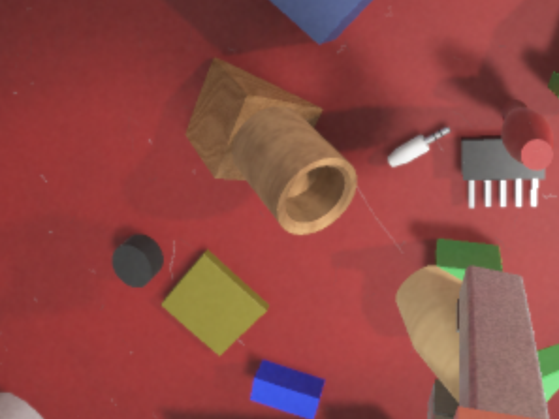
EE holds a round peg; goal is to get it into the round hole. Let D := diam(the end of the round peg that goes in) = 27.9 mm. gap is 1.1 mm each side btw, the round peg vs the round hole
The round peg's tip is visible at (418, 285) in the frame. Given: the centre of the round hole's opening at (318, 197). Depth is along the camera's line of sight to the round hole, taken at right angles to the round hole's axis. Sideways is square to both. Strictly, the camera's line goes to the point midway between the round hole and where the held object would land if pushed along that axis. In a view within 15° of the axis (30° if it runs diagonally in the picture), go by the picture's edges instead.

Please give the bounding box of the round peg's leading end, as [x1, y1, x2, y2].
[395, 265, 440, 305]

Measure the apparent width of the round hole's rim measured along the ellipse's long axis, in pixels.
69

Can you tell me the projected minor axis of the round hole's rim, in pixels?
45

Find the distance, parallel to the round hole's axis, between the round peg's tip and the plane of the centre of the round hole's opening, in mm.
75.5 mm

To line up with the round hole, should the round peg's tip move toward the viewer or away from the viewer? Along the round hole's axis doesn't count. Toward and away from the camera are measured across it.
away

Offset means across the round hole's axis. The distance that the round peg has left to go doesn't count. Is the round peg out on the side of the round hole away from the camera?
No

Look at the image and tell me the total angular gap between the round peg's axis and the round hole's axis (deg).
2.2
